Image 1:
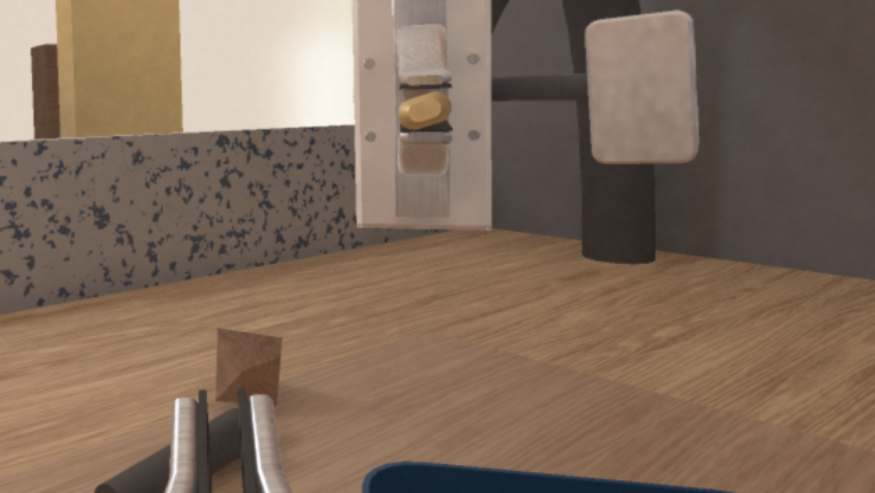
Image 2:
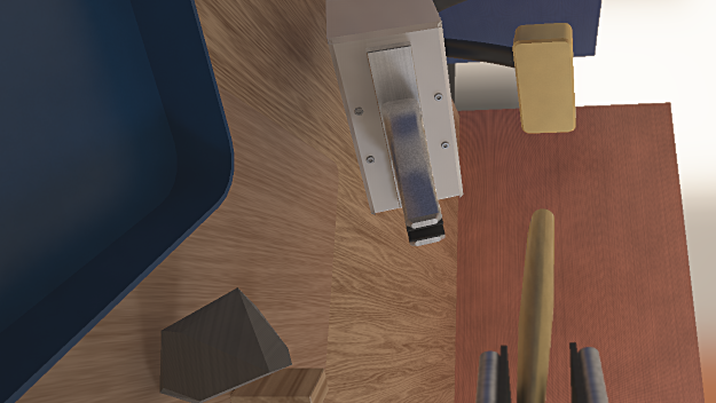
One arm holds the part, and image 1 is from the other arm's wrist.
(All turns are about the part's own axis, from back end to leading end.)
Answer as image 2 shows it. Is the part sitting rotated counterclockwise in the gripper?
no
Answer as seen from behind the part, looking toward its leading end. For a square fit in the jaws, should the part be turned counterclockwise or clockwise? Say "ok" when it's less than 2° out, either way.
counterclockwise
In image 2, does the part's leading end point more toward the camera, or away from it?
away
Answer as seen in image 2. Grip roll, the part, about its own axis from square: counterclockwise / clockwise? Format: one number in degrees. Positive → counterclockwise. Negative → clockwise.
-17
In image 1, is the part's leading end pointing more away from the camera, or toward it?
toward
